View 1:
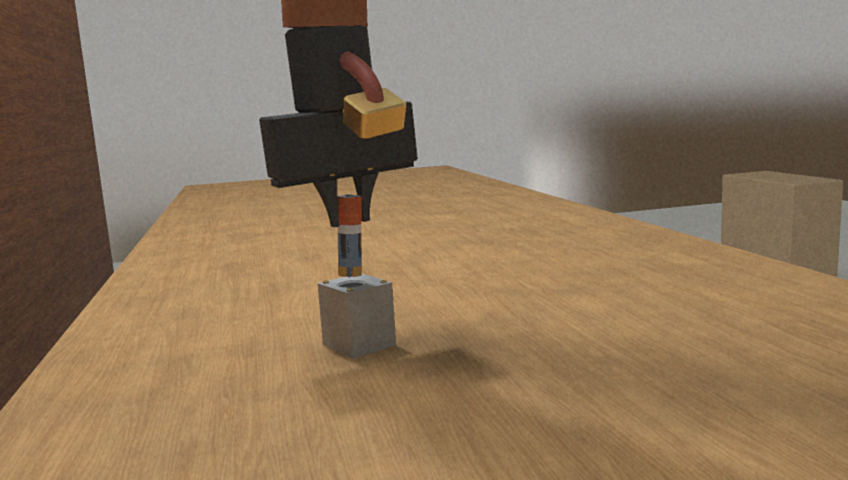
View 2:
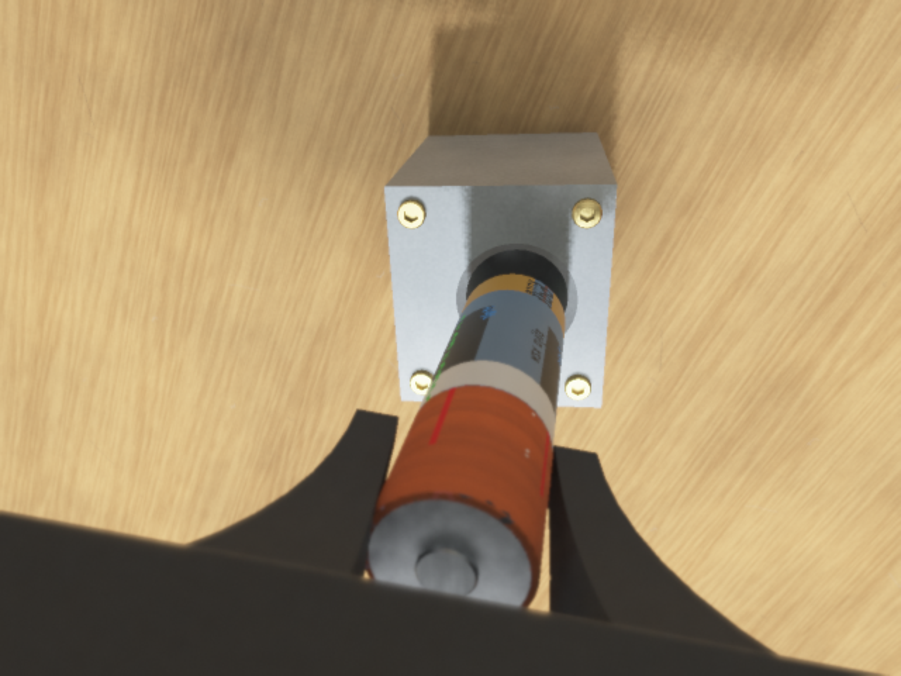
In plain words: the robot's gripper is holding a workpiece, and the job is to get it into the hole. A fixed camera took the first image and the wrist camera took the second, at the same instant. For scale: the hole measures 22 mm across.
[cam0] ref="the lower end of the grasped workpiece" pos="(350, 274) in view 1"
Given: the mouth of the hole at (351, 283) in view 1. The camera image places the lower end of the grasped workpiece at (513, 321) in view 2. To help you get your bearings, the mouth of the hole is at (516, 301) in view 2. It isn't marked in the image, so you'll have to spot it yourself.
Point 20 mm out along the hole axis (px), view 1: (349, 261)
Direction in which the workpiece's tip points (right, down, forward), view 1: [-0.01, 0.99, 0.17]
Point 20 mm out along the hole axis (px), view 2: (512, 343)
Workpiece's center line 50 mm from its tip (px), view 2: (475, 464)
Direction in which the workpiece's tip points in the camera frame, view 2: [0.21, -0.43, 0.88]
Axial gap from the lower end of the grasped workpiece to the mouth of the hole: 7.7 mm
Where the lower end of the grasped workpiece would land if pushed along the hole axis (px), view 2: (514, 306)
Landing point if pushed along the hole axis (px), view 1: (350, 283)
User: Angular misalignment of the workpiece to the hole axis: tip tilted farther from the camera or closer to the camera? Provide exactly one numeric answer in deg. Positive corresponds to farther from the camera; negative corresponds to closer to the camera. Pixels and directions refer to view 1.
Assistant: -1
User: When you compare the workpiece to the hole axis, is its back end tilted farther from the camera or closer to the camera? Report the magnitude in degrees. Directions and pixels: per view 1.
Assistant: Farther, 1°
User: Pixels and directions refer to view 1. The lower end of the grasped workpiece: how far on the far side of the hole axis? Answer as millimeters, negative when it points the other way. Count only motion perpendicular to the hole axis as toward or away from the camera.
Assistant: 1.2
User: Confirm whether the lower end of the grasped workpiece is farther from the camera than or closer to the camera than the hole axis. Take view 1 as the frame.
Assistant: Farther
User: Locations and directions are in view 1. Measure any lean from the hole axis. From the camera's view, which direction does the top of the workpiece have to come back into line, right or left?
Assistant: Left
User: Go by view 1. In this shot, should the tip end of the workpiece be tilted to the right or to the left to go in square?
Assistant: It should be tilted to the right.
